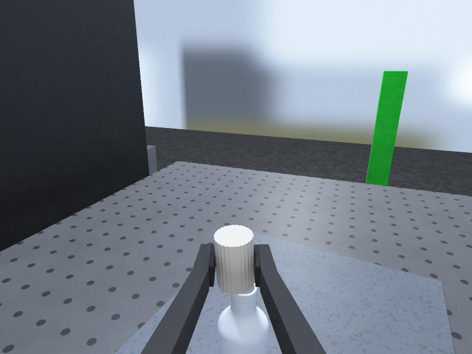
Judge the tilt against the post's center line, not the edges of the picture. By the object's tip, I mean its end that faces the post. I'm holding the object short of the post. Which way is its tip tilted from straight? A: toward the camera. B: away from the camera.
B
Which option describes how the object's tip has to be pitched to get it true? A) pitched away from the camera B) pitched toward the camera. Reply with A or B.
B
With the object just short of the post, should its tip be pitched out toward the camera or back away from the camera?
Out toward the camera
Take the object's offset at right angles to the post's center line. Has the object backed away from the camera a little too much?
No
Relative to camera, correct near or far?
Far
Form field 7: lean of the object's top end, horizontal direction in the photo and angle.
Left, 3°
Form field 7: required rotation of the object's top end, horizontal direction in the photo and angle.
Right, 3°
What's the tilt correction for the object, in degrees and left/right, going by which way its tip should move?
3° left
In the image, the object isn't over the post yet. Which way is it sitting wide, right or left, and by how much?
Left, 5 mm
